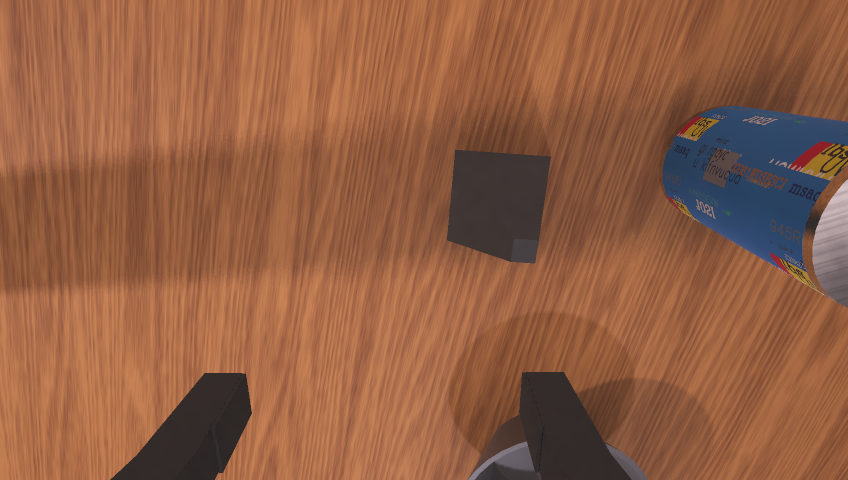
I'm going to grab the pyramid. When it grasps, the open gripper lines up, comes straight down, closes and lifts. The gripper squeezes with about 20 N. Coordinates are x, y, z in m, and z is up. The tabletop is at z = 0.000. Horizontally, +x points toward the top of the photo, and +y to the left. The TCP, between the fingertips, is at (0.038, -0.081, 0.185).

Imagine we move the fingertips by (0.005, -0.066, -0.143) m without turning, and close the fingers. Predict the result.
It's held firmly, and lifts cleanly.

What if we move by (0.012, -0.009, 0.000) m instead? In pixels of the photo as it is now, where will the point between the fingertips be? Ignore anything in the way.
(420, 352)

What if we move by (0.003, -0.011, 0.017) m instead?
(430, 430)

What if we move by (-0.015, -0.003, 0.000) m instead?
(399, 442)

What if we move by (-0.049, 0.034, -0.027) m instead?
(291, 465)

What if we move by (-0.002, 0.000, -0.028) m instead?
(391, 337)

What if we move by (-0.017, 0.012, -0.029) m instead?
(355, 379)

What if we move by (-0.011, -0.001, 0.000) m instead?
(390, 429)
